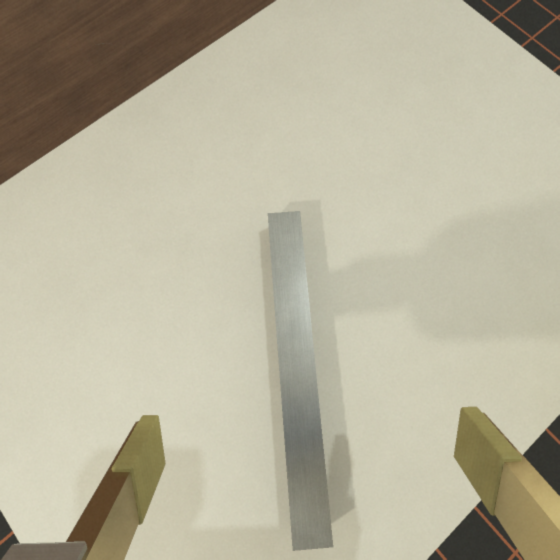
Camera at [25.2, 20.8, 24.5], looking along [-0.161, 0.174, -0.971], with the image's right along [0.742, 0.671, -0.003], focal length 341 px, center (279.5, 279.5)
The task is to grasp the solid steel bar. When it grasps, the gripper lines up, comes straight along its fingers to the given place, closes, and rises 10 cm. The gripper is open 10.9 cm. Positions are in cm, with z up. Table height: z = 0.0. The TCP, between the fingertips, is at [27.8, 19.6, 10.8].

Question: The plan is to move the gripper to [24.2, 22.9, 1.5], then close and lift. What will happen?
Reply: It's held firmly, and lifts cleanly.
